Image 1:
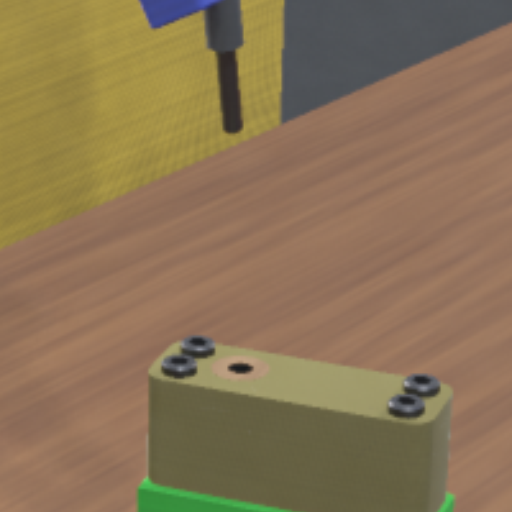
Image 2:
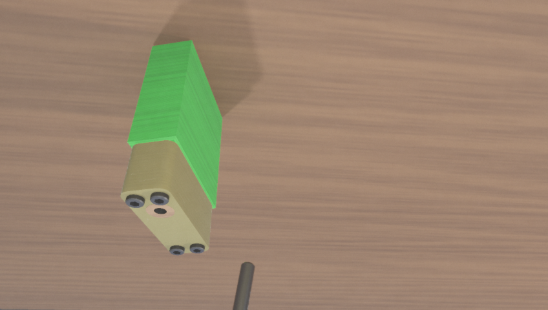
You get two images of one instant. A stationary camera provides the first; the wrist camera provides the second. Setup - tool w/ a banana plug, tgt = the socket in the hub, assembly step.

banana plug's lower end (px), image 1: (233, 130)
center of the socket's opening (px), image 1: (240, 368)
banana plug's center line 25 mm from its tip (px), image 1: (222, 9)
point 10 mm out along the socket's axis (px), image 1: (241, 317)
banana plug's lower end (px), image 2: (248, 263)
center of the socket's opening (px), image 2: (160, 211)
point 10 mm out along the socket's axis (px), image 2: (156, 235)
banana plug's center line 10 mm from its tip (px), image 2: (242, 298)
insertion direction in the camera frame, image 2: [-0.02, -0.79, 0.61]
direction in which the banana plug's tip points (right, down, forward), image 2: [0.13, -0.77, 0.63]
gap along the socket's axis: 30.6 mm
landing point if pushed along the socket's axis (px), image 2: (249, 175)
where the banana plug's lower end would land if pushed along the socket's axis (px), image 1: (229, 279)
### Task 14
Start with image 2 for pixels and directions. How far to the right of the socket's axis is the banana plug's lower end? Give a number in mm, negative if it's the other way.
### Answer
+29.8
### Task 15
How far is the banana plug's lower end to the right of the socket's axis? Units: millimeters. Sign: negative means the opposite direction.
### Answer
+29.8
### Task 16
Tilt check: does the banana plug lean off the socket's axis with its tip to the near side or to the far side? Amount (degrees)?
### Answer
0 deg
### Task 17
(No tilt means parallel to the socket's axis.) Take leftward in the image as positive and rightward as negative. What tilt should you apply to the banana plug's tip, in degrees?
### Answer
9°
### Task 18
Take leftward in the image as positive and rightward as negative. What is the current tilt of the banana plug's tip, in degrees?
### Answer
-9°
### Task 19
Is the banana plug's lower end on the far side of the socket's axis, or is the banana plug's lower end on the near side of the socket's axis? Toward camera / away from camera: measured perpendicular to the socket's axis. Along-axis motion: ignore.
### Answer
near side
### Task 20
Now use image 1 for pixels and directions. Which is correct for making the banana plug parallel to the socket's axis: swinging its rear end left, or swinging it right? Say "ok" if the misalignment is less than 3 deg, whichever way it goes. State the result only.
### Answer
right
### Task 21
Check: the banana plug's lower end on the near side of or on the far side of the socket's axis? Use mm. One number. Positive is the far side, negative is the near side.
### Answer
+41.1
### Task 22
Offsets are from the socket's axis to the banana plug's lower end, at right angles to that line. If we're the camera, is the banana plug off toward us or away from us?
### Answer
away from us
